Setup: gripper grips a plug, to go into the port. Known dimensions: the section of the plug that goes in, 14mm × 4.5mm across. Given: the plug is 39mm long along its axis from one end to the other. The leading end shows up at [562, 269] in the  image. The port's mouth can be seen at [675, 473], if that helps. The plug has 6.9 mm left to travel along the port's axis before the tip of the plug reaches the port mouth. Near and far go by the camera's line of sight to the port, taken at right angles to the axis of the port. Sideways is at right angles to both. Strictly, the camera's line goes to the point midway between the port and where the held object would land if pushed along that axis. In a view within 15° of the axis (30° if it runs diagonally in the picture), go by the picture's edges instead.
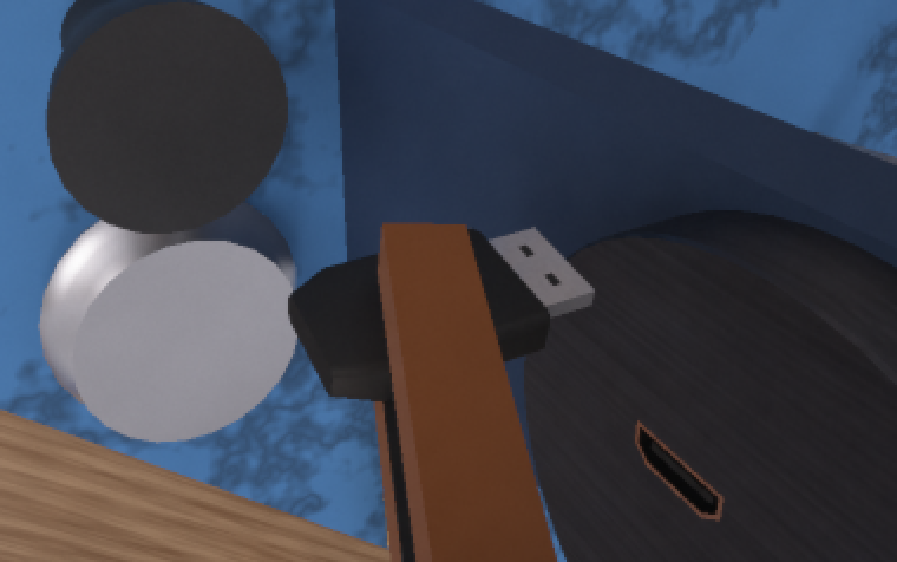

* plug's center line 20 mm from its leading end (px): [438, 305]
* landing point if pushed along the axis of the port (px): [601, 257]
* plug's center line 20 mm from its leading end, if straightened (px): [438, 305]
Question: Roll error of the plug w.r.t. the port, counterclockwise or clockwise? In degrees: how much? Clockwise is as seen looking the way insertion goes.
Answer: 12° clockwise
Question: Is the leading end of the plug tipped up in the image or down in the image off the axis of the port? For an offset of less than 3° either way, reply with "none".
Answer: none
